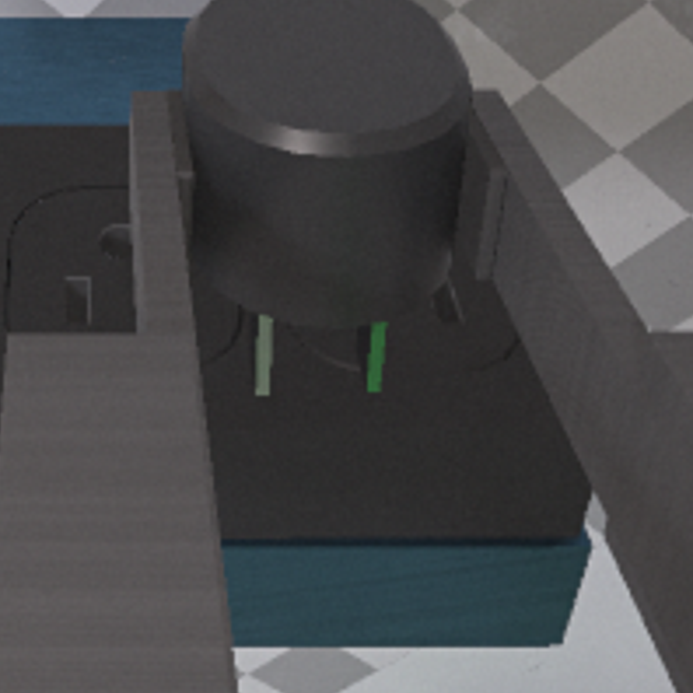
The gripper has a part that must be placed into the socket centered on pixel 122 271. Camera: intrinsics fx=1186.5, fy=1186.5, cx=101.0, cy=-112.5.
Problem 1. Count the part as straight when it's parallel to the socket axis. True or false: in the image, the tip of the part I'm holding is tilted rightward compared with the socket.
True
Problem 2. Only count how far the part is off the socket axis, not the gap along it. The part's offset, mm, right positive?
24.2 mm
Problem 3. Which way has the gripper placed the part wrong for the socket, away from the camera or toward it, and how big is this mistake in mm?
Toward the camera, 17.4 mm.
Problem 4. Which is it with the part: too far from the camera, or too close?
Too close to the camera, 17.4 mm.
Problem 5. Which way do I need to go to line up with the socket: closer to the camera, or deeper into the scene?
Deeper into the scene.
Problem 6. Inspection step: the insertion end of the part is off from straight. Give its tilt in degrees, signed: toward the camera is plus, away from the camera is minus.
2°
